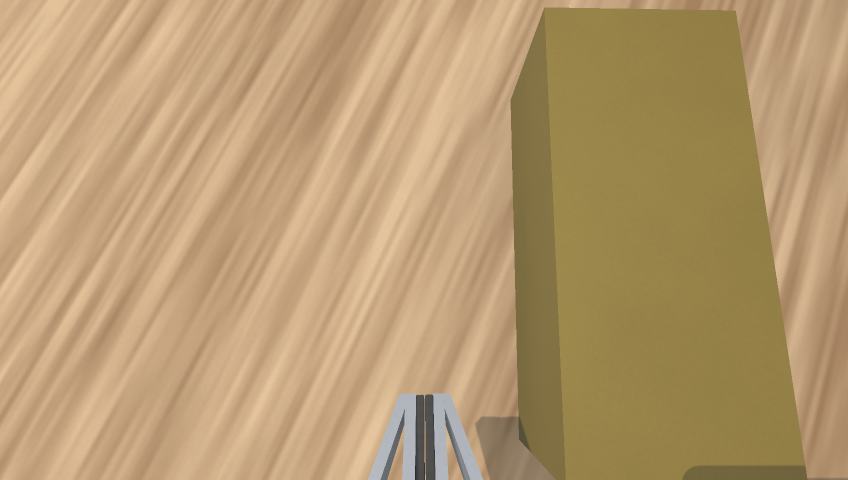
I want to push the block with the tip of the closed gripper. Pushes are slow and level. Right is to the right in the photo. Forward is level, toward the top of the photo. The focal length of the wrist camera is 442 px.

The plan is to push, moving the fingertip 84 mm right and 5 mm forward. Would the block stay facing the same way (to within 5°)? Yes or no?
No

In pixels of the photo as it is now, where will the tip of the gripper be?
[755, 378]

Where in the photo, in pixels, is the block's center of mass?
[618, 242]

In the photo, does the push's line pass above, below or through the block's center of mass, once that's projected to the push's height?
Below it

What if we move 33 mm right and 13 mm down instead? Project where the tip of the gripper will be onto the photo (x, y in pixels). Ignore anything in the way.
[543, 393]

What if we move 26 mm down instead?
[424, 387]
